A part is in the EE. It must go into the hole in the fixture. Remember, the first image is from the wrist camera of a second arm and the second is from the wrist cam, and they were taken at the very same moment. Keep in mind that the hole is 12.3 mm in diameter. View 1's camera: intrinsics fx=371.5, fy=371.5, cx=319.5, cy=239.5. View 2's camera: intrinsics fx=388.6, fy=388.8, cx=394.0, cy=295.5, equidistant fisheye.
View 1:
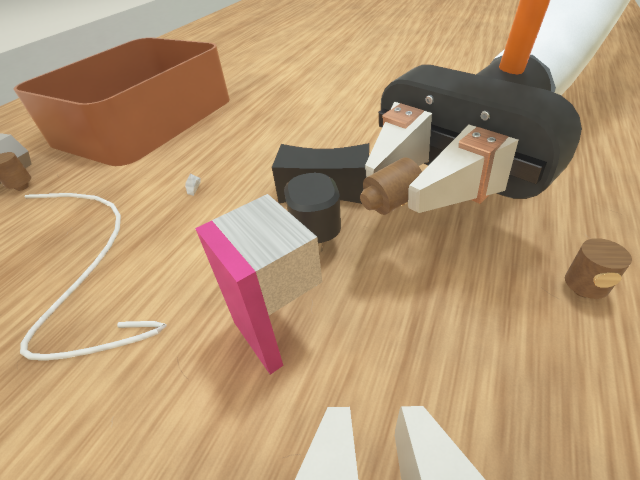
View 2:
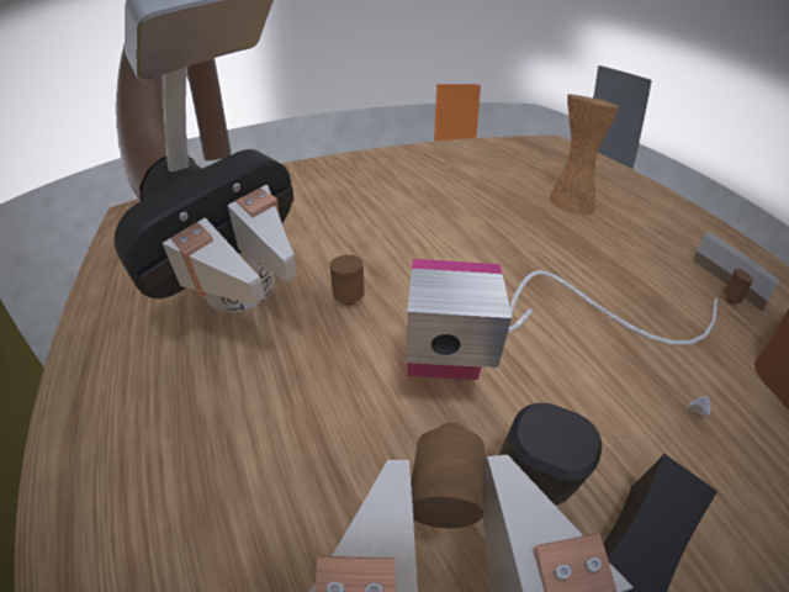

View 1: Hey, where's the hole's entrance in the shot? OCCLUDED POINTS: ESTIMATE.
(299, 245)
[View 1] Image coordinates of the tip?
(365, 202)
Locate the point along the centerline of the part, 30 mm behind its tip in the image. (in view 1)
(409, 176)
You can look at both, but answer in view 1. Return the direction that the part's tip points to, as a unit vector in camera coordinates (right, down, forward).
[-0.83, 0.48, -0.29]
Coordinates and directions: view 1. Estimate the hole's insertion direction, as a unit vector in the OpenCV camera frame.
[-0.80, 0.45, -0.39]
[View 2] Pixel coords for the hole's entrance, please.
(445, 344)
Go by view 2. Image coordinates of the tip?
(451, 431)
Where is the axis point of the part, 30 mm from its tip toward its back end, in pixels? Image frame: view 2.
(445, 511)
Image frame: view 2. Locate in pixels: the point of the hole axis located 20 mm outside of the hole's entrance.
(445, 382)
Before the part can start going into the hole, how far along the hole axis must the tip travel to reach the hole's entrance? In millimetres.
43 mm
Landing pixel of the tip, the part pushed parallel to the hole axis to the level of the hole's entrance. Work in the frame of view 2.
(450, 341)
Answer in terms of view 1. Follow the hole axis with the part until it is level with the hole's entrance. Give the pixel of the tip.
(297, 239)
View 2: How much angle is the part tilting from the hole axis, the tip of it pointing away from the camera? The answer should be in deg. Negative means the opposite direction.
5
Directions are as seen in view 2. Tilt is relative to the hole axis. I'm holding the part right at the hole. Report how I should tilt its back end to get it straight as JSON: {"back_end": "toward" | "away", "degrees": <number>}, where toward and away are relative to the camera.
{"back_end": "away", "degrees": 5}
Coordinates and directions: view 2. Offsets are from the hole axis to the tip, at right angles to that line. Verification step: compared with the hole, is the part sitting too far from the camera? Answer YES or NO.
NO
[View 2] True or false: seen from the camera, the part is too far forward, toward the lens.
True
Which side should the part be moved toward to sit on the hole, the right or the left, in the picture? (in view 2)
left
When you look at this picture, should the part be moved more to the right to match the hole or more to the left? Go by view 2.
left
